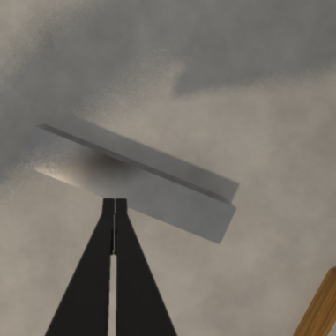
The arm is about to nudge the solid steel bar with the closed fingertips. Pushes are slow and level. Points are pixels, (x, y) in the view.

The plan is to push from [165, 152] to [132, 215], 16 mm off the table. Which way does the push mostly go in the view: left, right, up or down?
down

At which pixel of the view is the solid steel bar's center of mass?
[127, 181]

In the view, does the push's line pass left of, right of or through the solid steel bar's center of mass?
Right of it

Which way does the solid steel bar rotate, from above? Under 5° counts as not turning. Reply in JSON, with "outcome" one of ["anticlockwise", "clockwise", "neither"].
{"outcome": "clockwise"}
